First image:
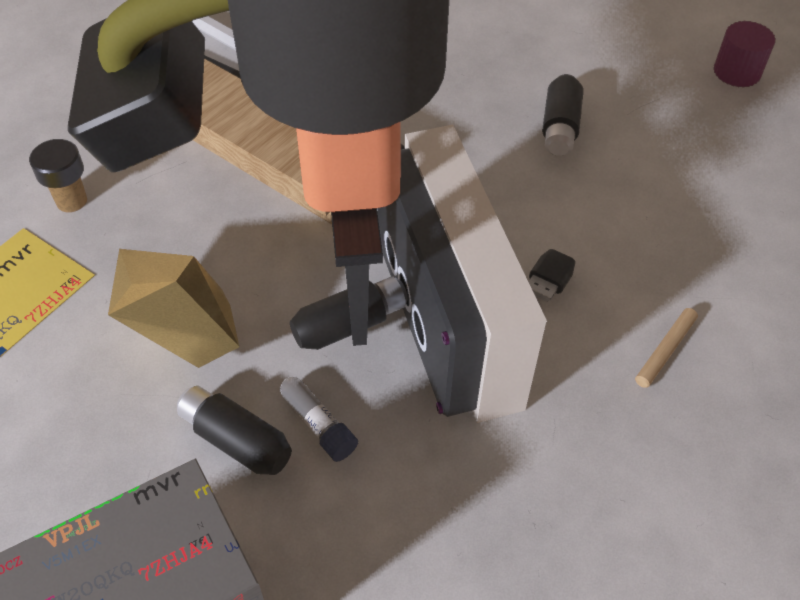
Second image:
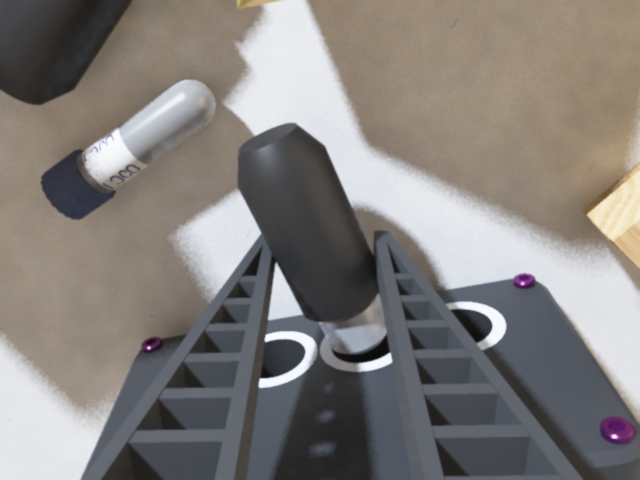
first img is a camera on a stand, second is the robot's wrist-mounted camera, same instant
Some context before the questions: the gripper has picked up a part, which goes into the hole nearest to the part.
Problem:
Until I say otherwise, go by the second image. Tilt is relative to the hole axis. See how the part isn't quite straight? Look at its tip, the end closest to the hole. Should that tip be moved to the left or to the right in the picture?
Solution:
Left
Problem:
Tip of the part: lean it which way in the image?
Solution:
Left
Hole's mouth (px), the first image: [404, 289]
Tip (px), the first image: [402, 290]
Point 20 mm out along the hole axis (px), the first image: [364, 298]
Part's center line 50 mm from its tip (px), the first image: [307, 329]
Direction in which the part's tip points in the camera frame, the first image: [0.88, -0.37, 0.30]
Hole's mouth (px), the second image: [364, 342]
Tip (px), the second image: [363, 338]
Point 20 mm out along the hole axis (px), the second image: [350, 273]
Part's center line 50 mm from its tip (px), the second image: [279, 161]
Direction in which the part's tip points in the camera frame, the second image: [0.39, 0.83, 0.39]
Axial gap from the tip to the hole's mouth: 1.3 mm
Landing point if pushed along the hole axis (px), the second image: [364, 343]
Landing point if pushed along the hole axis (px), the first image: [404, 289]
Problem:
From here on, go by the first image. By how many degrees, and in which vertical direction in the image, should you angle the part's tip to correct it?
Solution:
9.3° down
